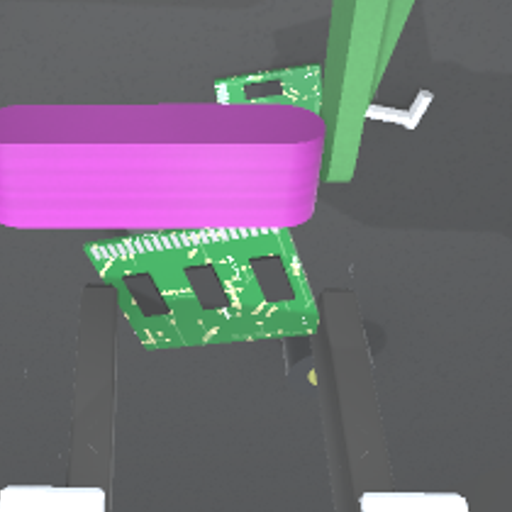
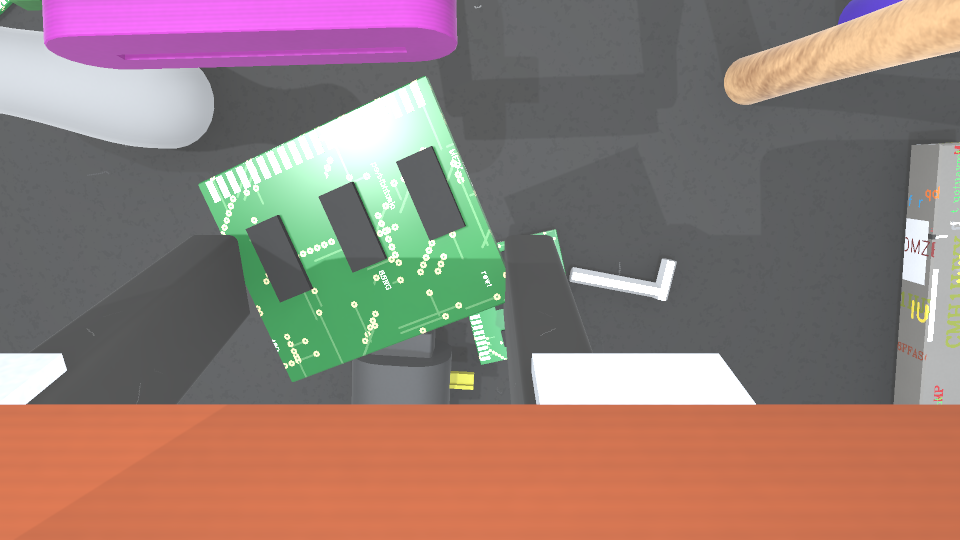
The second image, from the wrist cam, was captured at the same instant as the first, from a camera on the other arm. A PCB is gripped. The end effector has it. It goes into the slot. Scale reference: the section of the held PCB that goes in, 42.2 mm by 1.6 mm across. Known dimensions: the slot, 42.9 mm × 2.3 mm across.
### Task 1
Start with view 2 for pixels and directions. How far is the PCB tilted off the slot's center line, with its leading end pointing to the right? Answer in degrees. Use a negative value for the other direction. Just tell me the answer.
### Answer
-22
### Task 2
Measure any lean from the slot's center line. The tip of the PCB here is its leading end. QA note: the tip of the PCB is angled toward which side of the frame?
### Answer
Left
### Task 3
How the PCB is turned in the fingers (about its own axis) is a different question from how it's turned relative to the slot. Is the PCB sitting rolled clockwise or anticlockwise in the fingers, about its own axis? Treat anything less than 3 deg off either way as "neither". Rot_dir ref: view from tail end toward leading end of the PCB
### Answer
anticlockwise
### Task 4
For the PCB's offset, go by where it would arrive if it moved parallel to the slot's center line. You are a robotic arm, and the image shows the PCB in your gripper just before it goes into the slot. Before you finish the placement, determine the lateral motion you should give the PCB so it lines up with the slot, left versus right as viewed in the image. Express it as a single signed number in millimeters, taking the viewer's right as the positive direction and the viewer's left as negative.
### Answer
-6.2 mm
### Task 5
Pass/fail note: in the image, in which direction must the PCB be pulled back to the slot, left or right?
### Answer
Left
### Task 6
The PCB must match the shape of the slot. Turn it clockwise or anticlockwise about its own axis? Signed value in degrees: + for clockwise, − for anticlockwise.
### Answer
10
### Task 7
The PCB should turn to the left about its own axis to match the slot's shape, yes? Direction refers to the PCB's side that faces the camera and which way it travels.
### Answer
no
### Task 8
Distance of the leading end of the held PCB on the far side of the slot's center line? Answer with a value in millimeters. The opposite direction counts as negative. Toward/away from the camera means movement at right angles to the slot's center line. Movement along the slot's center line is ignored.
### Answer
3.3
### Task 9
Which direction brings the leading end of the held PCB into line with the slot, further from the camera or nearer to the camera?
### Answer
nearer
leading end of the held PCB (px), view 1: (177, 230)
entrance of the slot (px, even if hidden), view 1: (153, 200)
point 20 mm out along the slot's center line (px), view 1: (153, 282)
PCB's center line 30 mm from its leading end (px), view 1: (222, 321)
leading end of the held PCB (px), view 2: (308, 132)
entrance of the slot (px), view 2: (263, 53)
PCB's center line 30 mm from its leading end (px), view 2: (384, 303)
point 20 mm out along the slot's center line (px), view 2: (268, 187)
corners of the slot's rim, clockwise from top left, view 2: (115, 54), (405, 46), (407, 52), (125, 60)
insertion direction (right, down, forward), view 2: [-0.03, -1.00, -0.02]
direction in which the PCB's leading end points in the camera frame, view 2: [-0.39, -0.91, -0.12]
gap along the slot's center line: 10.8 mm
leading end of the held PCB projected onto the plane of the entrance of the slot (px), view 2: (305, 63)
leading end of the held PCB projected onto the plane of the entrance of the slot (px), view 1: (178, 185)
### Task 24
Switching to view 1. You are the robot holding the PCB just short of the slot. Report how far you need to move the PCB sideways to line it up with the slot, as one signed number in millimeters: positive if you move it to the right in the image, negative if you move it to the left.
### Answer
-4.7 mm
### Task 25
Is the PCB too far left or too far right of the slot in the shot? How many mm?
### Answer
Right, 4.7 mm
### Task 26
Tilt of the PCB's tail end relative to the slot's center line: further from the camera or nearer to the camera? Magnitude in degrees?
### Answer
further, 7 deg
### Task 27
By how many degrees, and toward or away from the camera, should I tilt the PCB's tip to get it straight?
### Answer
7 degrees, away from the camera.
